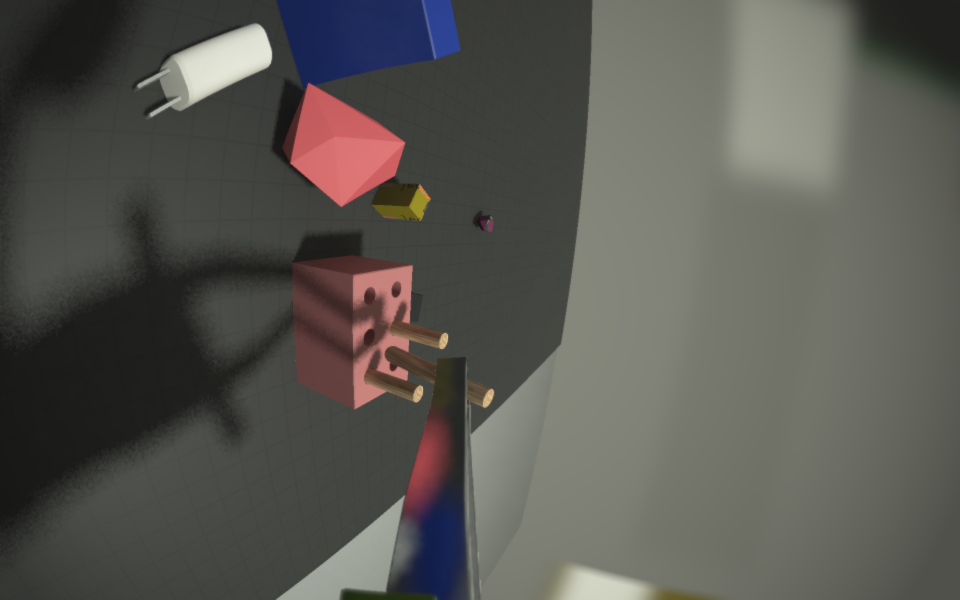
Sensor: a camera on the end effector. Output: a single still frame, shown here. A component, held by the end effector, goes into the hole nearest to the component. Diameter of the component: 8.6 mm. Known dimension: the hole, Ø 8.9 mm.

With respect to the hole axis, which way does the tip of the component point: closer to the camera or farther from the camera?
Farther
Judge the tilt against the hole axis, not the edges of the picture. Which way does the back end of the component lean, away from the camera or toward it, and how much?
Toward the camera, 4 degrees.
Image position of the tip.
(387, 351)
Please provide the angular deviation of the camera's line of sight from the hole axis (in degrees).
52
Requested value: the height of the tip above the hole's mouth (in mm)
10.3
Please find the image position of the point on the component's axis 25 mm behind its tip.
(424, 369)
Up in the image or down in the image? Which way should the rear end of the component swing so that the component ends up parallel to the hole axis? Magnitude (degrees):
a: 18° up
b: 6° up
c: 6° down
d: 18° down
b
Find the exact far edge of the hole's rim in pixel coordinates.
(374, 339)
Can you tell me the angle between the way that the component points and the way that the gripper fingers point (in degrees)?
55
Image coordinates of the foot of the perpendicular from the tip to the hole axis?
(385, 342)
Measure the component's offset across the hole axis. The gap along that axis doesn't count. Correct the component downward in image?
No
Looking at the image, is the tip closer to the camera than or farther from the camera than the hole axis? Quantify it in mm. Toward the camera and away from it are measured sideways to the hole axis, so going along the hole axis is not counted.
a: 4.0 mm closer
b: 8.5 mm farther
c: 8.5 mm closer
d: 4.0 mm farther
d
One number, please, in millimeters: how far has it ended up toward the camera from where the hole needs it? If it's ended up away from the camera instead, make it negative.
-4.0 mm
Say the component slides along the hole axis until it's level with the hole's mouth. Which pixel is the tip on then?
(371, 346)
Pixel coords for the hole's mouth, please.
(369, 337)
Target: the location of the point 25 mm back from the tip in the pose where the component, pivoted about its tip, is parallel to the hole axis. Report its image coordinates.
(428, 364)
